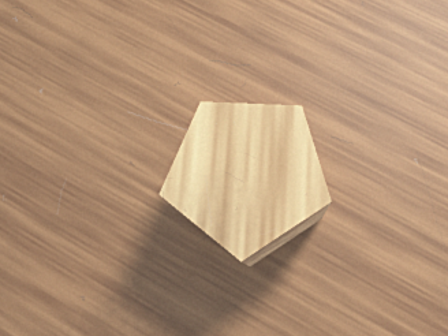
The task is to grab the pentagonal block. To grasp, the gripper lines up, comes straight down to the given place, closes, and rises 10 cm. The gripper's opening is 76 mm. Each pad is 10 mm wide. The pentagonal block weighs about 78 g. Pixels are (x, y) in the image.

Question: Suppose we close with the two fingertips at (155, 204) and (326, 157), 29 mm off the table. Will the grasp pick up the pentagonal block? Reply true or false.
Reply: true
